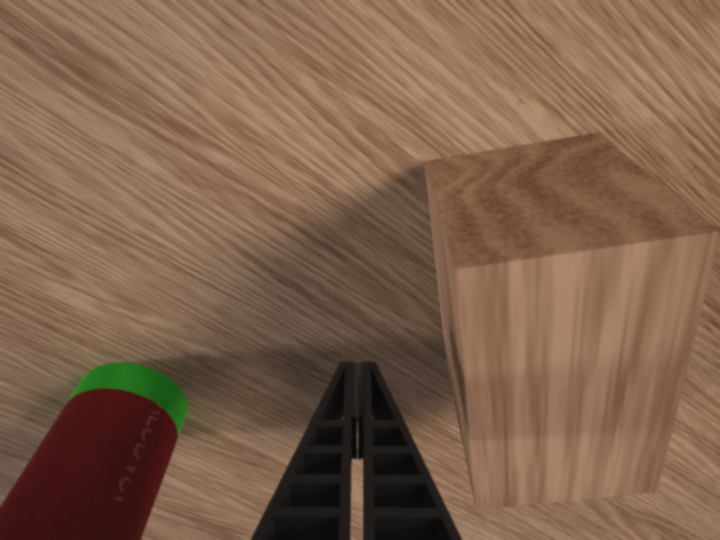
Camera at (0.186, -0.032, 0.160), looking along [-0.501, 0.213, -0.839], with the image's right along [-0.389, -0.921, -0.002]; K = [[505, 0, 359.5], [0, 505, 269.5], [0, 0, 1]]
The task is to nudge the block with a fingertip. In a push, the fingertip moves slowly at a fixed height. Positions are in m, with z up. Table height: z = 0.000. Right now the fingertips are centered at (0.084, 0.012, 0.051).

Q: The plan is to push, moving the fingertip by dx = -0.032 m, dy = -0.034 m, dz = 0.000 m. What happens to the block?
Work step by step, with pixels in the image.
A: The push goes from (357, 383) to (496, 420).
In the image, it goes mostly right.
The center of mass is at (536, 321). Projected to the push's height, it's at (555, 360).
The push's line passes below the center of mass.
Pushing right, below the center of mass, turns it counterclockwise.
Answer: It slides, and turns counterclockwise by about 20° (seen from above).

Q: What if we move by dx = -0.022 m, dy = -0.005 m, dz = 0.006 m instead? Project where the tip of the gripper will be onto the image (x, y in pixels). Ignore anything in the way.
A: (399, 439)

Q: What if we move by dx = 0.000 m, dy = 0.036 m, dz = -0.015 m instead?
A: (261, 379)
